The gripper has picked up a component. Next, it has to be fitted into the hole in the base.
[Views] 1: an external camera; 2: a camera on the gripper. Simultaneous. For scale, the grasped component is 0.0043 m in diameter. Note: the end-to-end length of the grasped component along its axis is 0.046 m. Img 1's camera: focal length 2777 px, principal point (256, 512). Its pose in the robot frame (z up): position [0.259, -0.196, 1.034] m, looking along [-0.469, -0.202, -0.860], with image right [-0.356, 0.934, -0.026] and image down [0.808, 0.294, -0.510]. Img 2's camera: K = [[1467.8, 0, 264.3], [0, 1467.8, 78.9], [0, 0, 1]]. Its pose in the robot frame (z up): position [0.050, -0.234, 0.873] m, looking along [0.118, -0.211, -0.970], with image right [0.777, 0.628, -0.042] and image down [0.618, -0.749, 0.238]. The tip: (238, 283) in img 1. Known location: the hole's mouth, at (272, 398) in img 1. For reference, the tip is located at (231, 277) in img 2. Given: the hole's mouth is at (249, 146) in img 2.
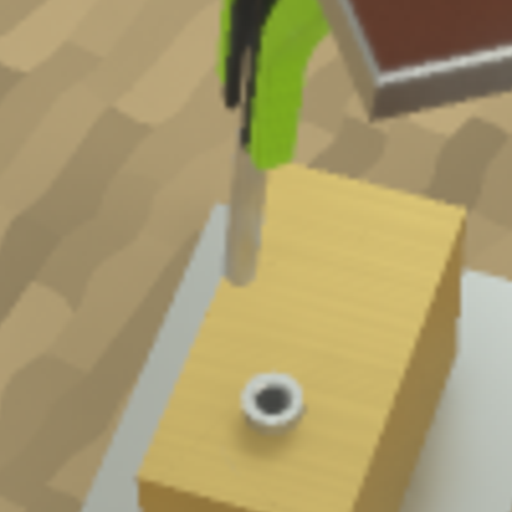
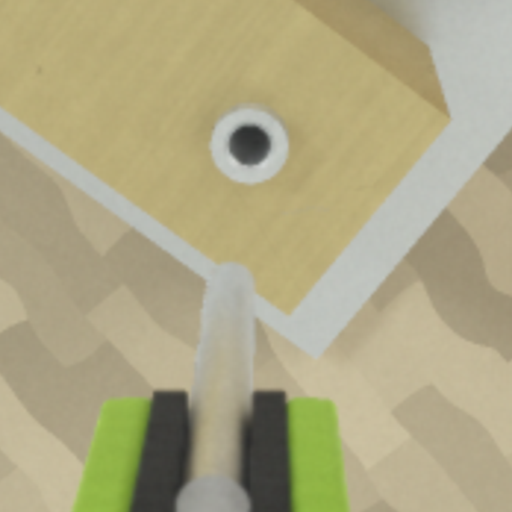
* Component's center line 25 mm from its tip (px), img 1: (251, 161)
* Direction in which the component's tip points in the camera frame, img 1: [-0.07, 0.50, 0.86]
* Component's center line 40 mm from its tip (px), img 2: (216, 464)
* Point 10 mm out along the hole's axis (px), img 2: (244, 174)
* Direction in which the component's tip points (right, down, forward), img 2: [0.00, -0.15, 0.99]
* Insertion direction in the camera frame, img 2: [0.04, -0.24, 0.97]
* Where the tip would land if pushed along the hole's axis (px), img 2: (248, 181)
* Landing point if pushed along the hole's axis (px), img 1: (244, 405)

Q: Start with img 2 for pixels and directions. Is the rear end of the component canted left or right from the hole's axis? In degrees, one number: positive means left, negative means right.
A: -1.5

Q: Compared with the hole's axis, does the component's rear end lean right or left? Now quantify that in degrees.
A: Right, 1.5 degrees

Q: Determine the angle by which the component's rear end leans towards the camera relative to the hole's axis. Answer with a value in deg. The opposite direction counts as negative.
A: 5.3

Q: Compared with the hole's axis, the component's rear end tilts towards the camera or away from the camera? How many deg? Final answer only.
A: Towards, 5.3 degrees

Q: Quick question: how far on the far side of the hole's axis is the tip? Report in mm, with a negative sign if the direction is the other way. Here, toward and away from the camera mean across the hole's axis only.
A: 3.8

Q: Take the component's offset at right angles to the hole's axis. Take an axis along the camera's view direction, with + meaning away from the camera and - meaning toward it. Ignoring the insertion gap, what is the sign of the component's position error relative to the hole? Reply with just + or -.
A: +

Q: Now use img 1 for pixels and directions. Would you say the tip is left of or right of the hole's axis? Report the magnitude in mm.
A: Left, 3.7 mm

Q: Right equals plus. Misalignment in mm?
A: -3.7 mm
